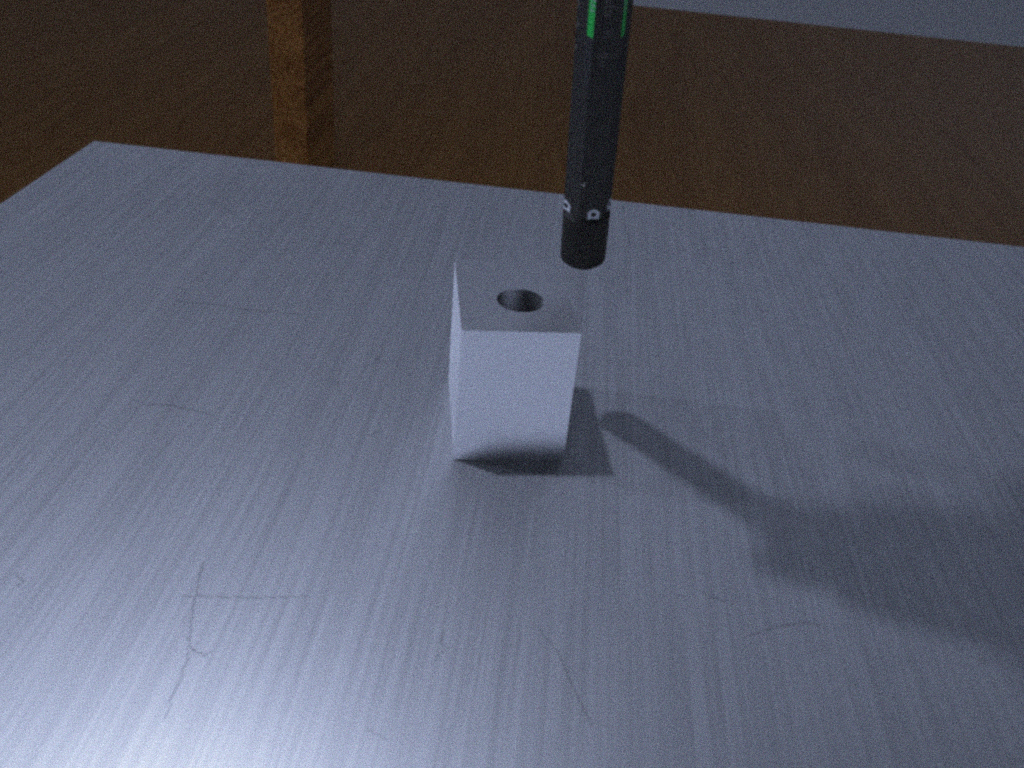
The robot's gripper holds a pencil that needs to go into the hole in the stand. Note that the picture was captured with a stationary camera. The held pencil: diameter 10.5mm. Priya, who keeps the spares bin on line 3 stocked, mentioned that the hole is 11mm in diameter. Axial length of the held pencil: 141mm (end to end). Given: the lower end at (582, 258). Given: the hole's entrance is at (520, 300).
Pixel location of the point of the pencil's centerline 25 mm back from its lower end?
(590, 164)
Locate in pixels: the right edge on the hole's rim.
(544, 303)
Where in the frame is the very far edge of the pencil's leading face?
(583, 247)
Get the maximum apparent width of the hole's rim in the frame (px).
48 px
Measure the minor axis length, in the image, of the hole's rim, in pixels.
23 px
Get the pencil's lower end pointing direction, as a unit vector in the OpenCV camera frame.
[-0.02, 0.71, 0.70]
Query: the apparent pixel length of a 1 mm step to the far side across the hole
2.1
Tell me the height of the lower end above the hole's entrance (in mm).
7.4 mm
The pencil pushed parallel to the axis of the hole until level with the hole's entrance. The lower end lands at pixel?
(578, 287)
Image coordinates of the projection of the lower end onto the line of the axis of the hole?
(523, 271)
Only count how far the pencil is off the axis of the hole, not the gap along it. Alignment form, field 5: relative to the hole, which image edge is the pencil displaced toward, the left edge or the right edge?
Right edge
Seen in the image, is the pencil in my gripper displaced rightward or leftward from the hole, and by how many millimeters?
Rightward, 13.0 mm
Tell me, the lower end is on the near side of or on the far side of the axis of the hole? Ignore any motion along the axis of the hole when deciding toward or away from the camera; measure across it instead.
Far side
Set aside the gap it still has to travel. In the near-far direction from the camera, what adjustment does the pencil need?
Move it nearer the camera.
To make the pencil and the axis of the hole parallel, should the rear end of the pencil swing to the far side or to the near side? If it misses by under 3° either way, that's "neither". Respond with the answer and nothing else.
Far side
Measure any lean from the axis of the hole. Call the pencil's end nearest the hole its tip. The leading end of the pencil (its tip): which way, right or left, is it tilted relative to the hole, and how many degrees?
Right, 2.6°
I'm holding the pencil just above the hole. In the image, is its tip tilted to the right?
Yes
